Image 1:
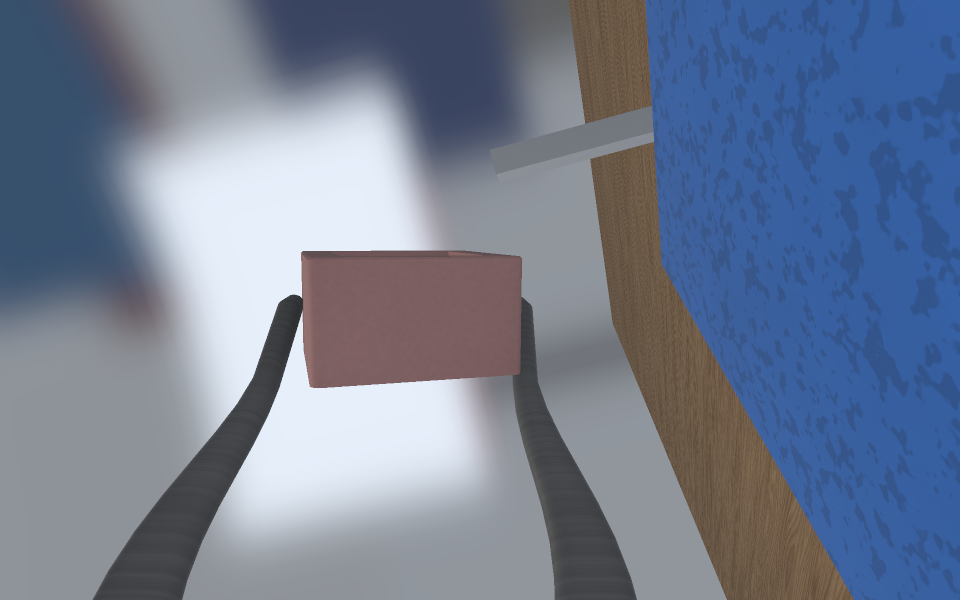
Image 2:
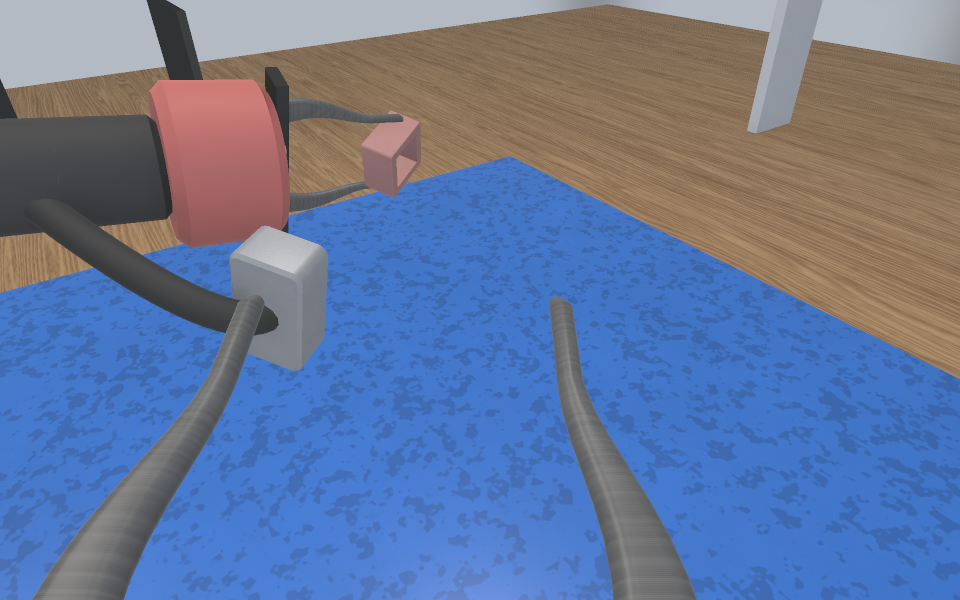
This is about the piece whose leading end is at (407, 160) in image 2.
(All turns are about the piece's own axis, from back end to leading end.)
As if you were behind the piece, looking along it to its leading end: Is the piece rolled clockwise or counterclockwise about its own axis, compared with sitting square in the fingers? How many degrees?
18 degrees clockwise
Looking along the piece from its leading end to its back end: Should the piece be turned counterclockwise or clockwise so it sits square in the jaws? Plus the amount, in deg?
18 degrees clockwise
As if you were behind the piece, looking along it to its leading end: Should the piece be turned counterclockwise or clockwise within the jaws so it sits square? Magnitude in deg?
18 degrees counterclockwise
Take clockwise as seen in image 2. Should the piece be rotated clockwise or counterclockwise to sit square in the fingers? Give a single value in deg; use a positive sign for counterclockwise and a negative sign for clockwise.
-18
